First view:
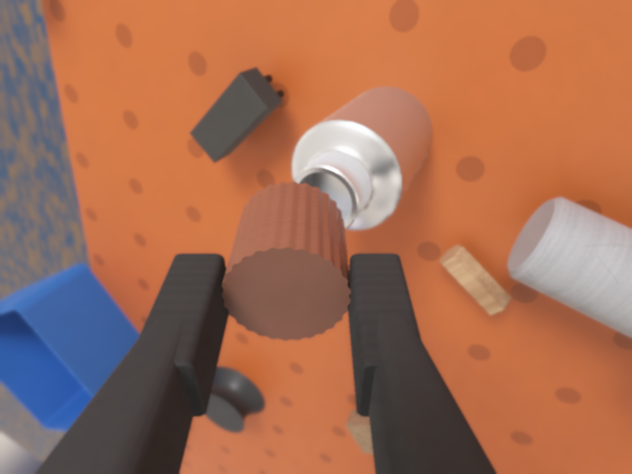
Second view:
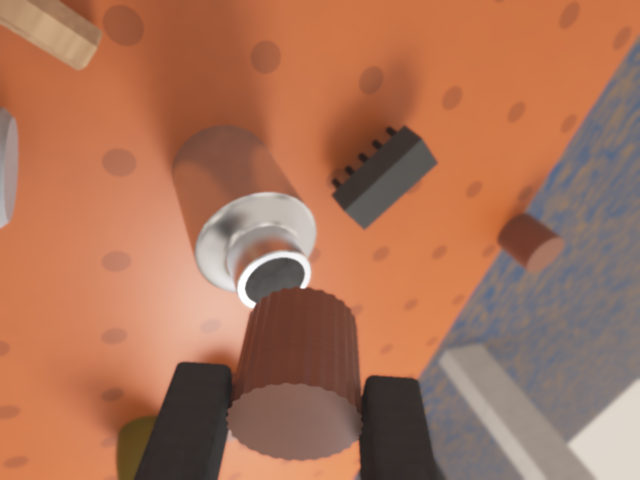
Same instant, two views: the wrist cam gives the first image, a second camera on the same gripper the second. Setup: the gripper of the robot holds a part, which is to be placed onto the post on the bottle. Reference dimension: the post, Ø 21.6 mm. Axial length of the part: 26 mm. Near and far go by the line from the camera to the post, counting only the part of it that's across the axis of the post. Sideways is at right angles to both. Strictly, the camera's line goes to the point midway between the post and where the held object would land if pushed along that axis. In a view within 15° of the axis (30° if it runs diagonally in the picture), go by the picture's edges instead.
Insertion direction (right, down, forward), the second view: [-0.39, -0.59, 0.70]
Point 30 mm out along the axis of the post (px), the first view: [272, 255]
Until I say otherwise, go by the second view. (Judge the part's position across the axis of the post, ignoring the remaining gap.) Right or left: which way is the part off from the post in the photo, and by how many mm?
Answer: Right, 1 mm
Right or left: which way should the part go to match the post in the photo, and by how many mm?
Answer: Left, 1 mm
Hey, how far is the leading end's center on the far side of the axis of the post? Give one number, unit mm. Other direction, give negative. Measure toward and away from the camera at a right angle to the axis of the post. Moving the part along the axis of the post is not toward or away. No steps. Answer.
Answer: 1
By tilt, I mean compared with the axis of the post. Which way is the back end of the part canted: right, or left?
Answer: It's canted left.
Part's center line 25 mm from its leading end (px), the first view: [286, 295]
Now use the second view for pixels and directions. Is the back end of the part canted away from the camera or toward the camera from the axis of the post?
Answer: Toward
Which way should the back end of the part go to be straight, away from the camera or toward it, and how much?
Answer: Away from the camera, 12 degrees.
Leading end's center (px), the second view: [302, 327]
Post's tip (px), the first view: [323, 200]
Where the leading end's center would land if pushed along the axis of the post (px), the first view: [319, 199]
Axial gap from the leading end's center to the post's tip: 17 mm
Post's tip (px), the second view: [275, 282]
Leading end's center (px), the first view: [292, 227]
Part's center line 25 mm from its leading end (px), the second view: [294, 421]
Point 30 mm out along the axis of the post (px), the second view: [317, 370]
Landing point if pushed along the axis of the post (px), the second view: [279, 281]
